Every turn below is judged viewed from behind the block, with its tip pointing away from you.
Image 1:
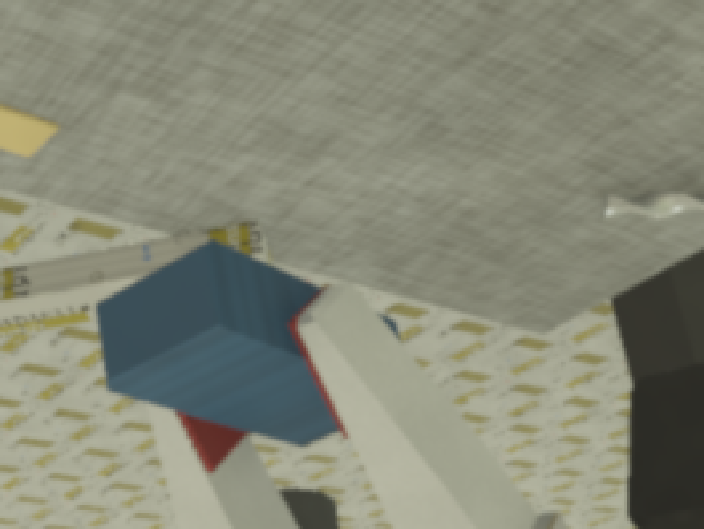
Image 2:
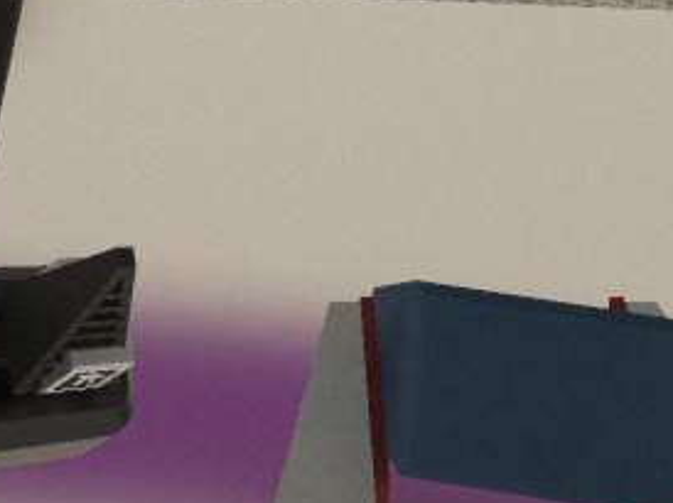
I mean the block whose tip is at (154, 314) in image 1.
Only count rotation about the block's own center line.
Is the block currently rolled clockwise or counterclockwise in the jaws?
clockwise
